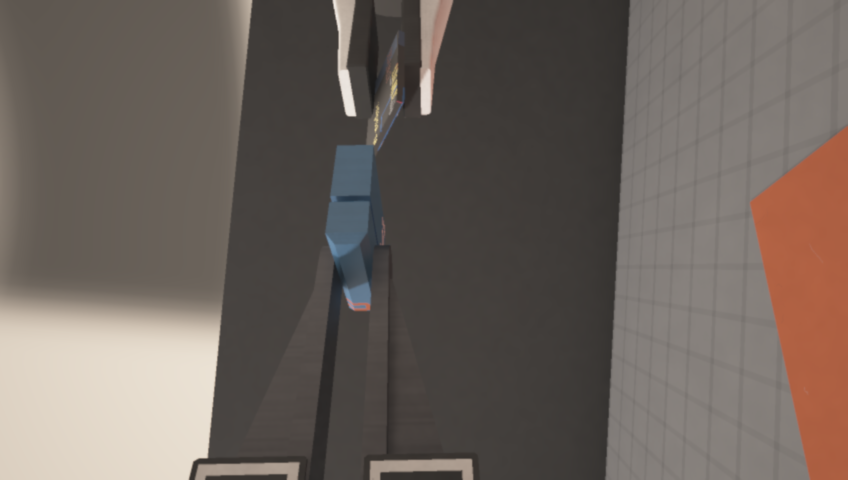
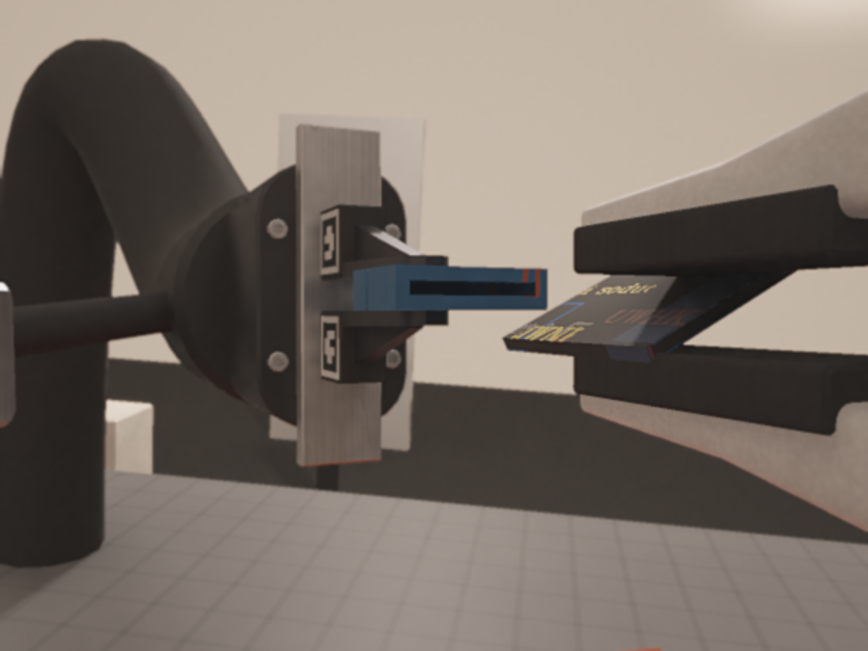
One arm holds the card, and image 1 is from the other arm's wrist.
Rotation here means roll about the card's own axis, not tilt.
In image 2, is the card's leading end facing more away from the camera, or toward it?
away
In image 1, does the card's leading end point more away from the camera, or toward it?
toward
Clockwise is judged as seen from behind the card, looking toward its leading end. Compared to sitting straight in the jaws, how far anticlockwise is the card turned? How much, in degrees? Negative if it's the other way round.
26
